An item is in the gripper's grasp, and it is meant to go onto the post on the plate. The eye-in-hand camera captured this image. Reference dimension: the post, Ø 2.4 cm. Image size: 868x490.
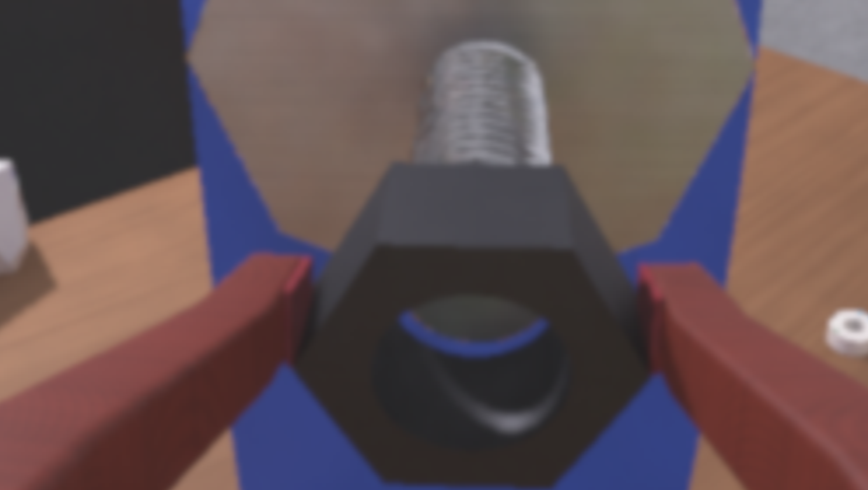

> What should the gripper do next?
It's lined up and straight, so slide it straight on.
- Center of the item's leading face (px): (475, 285)
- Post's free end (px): (477, 280)
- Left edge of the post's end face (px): (399, 278)
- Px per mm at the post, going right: 7.2
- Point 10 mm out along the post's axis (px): (476, 323)
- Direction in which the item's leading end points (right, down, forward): [0.08, -0.37, 0.93]
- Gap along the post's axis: 1.2 mm
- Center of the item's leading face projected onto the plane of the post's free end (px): (475, 280)
